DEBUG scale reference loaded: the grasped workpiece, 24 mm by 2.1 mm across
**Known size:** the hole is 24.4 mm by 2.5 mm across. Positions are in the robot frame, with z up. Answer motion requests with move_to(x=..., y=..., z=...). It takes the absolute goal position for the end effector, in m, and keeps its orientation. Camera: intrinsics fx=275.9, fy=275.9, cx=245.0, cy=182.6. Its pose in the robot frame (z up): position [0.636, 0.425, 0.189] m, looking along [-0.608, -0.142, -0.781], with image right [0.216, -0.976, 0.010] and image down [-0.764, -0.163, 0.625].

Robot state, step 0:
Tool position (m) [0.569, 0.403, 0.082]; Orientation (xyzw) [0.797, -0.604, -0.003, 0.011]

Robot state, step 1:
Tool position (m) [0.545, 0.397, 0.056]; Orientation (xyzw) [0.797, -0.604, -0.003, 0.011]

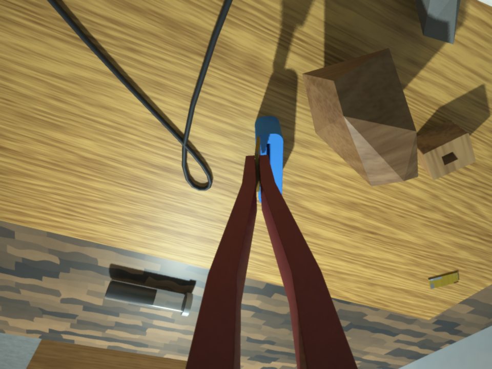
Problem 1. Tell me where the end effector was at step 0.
[0.569, 0.403, 0.082]
